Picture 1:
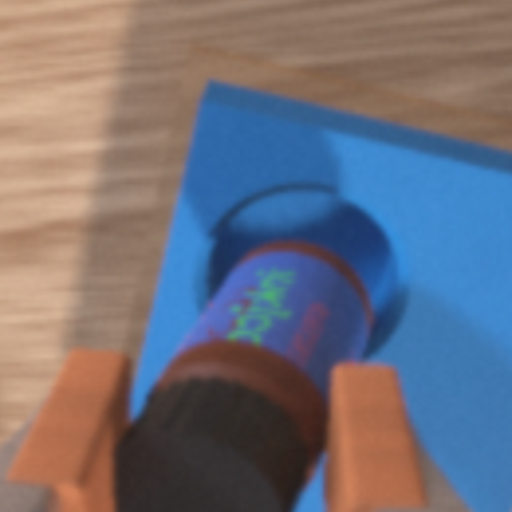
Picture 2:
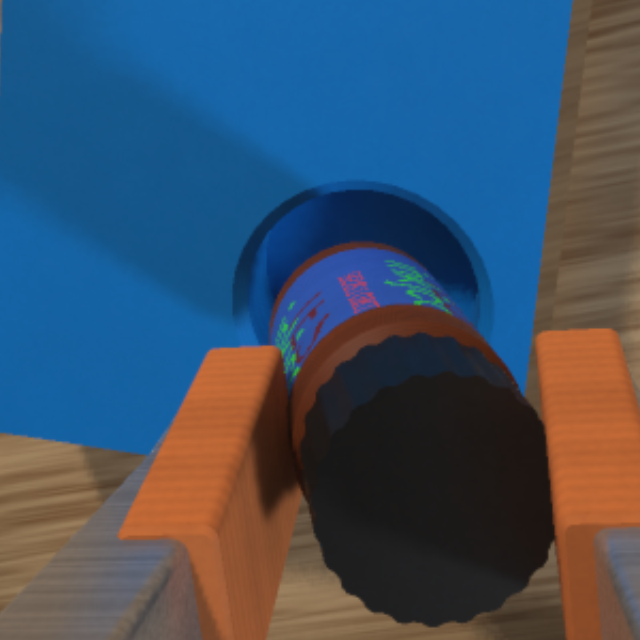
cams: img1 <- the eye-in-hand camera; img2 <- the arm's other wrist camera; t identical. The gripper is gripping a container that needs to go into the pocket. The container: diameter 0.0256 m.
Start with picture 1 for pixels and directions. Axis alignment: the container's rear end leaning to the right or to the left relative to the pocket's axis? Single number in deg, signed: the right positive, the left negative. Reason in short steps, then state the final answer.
Leading end at (301, 303)
50 mm back along its center line: (201, 488)
If it were straight, that would be at (305, 475)
The difference has a component of 106.1 px to the left
At about 8.03 px/mm, that's 106.1 / 8.03 = 13.2 mm
Its rear end leans asin(13.2 / 50) = 15° that way, so its leading end points to the right
Answer: -15
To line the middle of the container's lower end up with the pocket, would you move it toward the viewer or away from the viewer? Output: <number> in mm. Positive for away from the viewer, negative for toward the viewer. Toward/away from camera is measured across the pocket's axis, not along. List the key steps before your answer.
Picture 1: leading end at (301, 303), pocket at (302, 286)
Picture 2: leading end at (358, 327), pocket at (360, 307)
Let g be the gap along the axis, d the offset away from picture 1's camera, and s the offset to the right in picture 1
s ≈ -0.3 mm
In picture 1 it looks 2.9 mm out along the axis: 0.41 g + 0.91 d = 2.9
In picture 2 it looks 2.8 mm out along the axis: 0.4 g - 0.83 d + 0.4 s = 2.8
Solving: g = 7.2 mm, d = -0.1 mm
Answer: 0.1
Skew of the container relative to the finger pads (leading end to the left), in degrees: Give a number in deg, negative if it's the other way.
-15
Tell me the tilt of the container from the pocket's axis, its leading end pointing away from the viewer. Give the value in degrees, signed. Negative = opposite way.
-4
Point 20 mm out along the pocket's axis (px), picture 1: (304, 337)
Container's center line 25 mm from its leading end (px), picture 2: (388, 390)
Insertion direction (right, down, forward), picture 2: [0.13, -0.15, 0.98]
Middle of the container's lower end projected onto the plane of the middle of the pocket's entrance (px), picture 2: (363, 307)
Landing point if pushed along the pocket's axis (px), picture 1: (300, 286)
